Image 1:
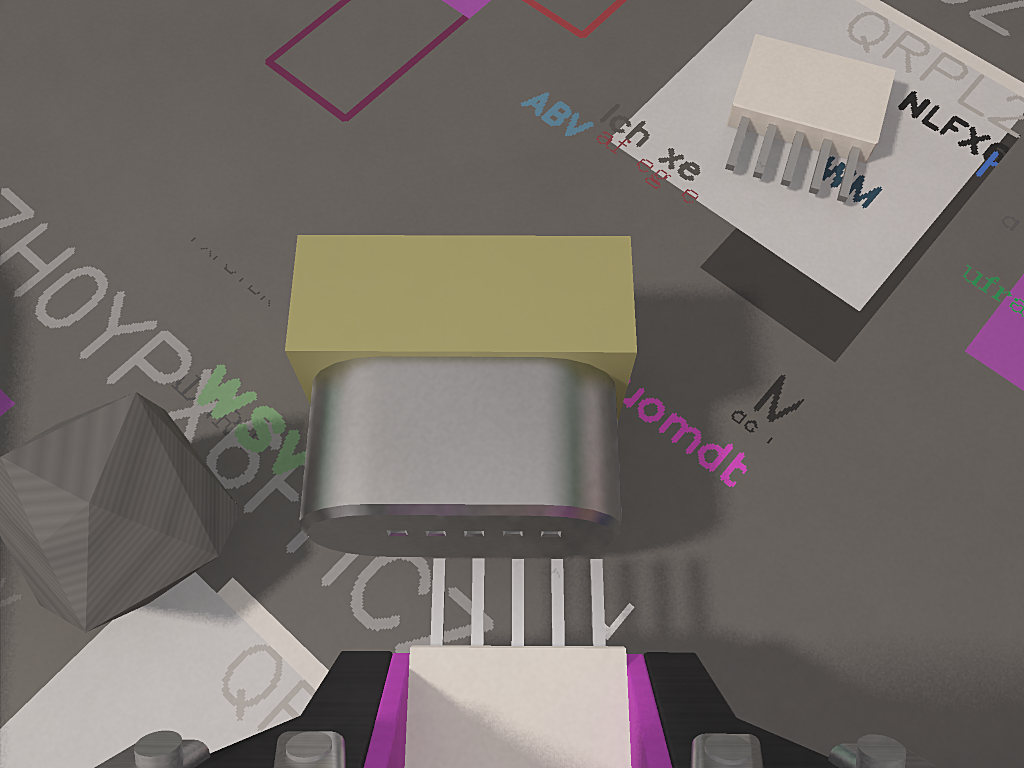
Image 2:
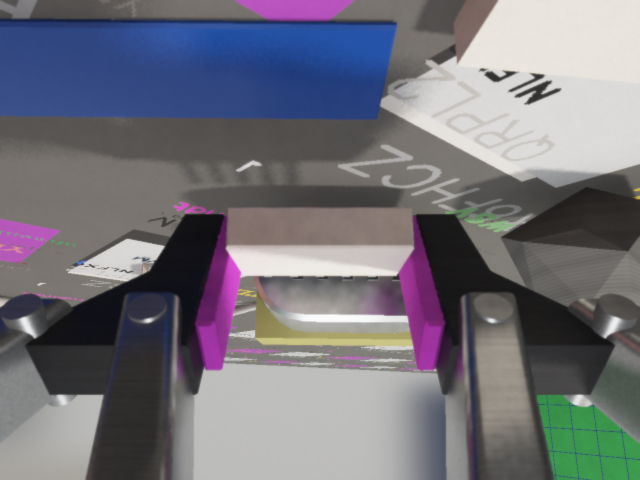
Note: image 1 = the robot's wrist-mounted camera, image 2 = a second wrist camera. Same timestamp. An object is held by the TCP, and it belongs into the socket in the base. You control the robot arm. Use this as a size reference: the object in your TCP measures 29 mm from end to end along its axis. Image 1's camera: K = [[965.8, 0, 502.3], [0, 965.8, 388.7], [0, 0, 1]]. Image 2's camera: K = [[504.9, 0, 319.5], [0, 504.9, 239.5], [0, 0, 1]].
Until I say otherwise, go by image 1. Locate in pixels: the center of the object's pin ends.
[517, 560]

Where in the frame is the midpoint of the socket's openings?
[474, 533]

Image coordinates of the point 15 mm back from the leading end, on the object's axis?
[517, 679]

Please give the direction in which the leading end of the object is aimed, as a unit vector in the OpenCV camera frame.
[0.01, -0.91, 0.41]

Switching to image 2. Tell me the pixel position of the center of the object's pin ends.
[319, 273]

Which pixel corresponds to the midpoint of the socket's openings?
[348, 274]

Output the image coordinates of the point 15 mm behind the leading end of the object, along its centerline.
[319, 253]

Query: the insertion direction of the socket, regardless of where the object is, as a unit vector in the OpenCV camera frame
[0.00, 0.29, 0.96]

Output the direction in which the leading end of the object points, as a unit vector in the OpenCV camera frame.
[0.00, 0.29, 0.96]

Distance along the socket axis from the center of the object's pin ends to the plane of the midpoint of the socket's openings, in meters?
0.0037 m

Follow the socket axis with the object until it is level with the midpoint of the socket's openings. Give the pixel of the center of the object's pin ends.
[319, 277]

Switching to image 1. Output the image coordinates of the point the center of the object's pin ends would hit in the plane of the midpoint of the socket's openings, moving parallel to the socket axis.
[517, 532]

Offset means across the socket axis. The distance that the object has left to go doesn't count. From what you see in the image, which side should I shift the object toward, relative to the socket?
The left

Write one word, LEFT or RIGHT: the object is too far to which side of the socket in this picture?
RIGHT

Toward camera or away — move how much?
0.7 mm away from the camera.

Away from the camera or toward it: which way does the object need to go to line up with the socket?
away
